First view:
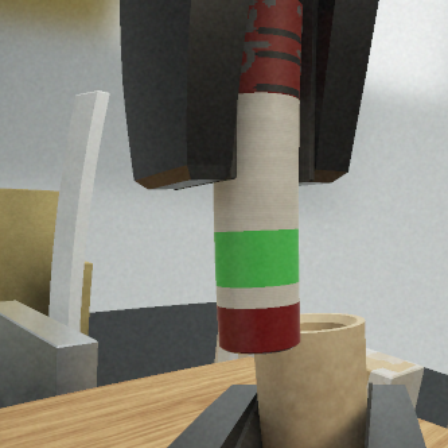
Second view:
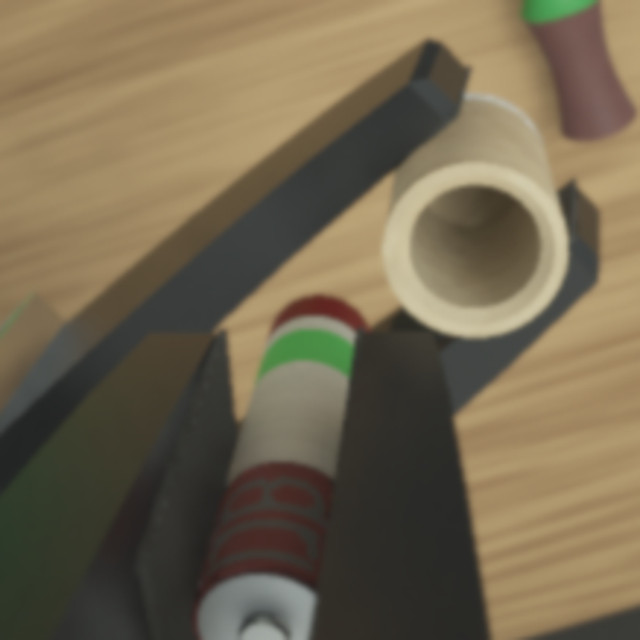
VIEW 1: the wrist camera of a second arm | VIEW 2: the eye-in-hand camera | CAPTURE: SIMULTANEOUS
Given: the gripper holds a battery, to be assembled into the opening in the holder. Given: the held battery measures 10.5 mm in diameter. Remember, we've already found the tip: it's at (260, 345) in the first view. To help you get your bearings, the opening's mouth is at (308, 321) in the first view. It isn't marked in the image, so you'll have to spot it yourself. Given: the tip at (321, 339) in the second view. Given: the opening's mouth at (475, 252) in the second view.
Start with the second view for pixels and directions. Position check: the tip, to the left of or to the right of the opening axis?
left
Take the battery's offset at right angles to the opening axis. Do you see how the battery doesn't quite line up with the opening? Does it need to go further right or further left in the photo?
It needs to go further right.
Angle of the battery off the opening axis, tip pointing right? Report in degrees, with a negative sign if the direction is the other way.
-1
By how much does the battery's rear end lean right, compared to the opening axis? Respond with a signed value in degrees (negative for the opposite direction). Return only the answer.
1
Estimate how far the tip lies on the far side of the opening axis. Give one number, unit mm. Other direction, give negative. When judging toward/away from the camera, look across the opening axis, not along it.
11
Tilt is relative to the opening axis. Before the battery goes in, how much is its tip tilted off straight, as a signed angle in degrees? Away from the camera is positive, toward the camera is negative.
-2°
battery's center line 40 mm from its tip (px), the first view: (259, 33)
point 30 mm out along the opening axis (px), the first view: (302, 132)
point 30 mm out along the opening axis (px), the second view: (482, 397)
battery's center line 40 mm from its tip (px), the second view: (272, 592)
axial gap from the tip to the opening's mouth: 0 mm
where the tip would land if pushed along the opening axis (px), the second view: (321, 338)
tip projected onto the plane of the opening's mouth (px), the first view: (260, 347)
